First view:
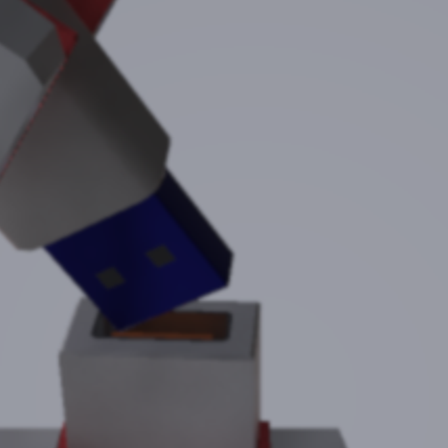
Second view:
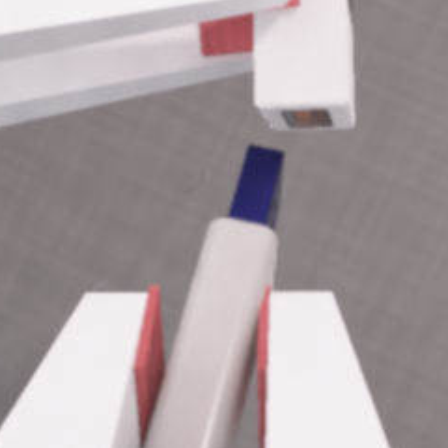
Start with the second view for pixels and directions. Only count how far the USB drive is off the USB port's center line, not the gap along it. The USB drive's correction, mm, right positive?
5.4 mm
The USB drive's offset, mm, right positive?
-5.4 mm
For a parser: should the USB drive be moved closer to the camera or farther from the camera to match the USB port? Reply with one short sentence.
It should be moved closer to the camera.
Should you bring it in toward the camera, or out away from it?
In toward the camera
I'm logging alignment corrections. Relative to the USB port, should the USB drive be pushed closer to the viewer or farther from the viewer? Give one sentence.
It should be pushed closer to the viewer.
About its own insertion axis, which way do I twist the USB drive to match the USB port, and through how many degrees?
Counterclockwise, through 5 degrees.
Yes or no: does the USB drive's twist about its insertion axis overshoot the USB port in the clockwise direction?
Yes
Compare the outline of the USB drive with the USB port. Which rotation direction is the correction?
Counterclockwise
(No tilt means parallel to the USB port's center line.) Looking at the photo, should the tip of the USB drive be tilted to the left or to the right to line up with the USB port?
To the left.
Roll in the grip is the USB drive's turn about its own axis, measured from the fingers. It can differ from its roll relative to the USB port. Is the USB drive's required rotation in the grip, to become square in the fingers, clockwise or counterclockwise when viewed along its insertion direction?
Counterclockwise
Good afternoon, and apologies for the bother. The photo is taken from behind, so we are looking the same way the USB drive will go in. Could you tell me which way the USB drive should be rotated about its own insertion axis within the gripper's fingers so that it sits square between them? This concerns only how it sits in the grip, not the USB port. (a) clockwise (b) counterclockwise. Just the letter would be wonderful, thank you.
b
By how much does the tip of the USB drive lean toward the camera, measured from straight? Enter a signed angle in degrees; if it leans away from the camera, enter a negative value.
-31°
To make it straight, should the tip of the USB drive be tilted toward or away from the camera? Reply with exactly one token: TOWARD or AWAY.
TOWARD
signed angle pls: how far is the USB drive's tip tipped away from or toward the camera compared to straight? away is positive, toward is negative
+31°
